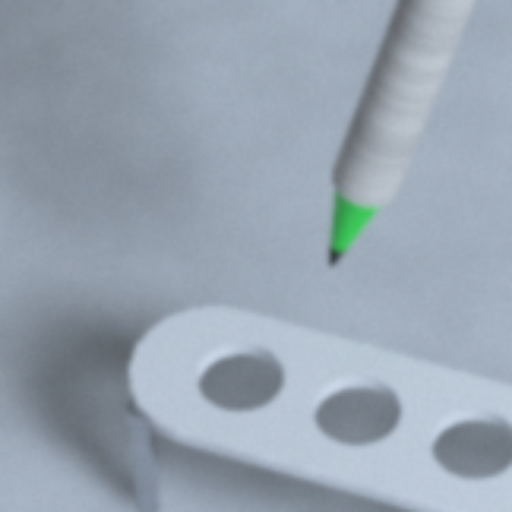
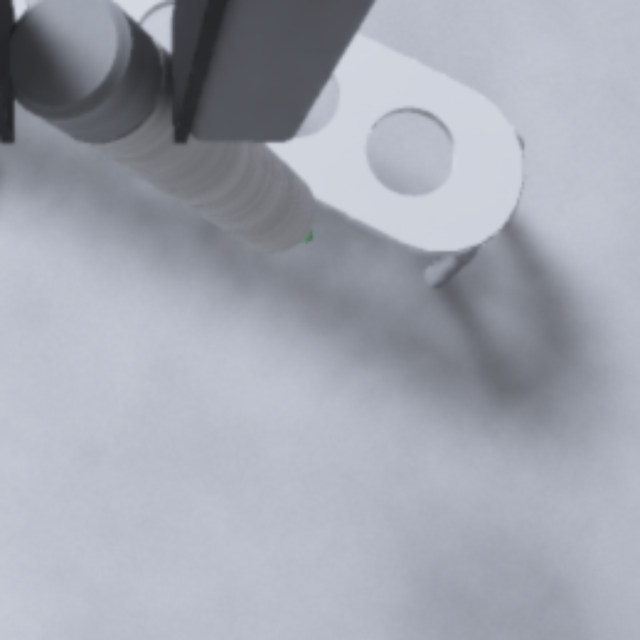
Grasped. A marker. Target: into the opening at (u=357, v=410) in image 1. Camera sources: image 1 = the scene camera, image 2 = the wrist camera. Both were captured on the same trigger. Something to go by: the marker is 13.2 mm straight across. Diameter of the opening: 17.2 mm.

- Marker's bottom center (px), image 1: (331, 264)
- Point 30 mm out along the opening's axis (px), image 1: (356, 312)
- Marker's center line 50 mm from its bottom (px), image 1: (400, 88)
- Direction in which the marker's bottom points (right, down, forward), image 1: [-0.32, 0.63, 0.71]
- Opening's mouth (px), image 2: (294, 93)
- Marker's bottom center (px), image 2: (308, 237)
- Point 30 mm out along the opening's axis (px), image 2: (301, 37)
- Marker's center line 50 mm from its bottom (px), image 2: (225, 173)
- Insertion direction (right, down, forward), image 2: [0.12, 0.13, 0.98]
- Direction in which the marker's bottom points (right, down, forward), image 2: [0.39, 0.12, 0.91]
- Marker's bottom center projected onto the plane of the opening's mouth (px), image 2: (305, 248)
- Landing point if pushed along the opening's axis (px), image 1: (332, 296)
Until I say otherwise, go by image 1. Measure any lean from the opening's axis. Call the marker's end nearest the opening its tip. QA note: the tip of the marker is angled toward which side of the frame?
Left
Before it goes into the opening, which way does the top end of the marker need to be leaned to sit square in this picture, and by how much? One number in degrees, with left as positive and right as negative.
15.9°
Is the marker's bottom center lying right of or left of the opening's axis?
Left
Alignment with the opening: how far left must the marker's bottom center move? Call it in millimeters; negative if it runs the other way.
-4.6
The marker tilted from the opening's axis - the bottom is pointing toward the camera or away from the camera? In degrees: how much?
Toward, 2.3 deg
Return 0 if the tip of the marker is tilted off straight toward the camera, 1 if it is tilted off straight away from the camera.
0
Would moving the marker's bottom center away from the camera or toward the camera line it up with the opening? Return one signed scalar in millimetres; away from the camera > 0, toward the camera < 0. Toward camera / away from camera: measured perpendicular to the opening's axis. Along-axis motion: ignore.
-29.2
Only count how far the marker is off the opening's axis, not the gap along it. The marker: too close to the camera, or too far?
Too far
